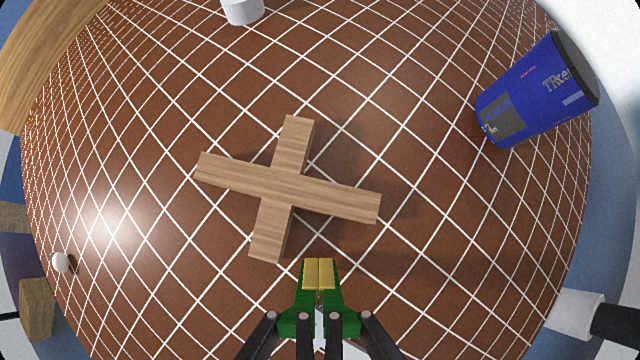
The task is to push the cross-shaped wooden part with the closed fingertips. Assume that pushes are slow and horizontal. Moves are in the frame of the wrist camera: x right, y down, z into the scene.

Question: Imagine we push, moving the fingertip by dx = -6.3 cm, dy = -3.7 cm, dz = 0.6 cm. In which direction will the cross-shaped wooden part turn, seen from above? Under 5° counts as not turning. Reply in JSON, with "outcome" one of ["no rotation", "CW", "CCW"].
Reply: {"outcome": "CW"}
